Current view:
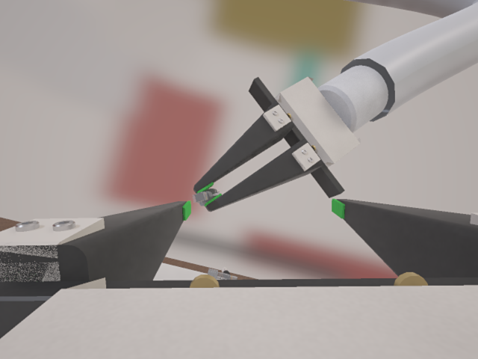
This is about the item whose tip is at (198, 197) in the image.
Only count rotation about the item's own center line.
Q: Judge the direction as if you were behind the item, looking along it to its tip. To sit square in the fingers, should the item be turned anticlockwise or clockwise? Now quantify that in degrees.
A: clockwise, 20.3 degrees
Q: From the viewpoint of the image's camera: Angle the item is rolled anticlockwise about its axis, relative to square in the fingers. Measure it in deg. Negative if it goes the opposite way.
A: -20.3
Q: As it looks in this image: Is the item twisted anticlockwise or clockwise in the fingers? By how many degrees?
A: clockwise, 20.3 degrees
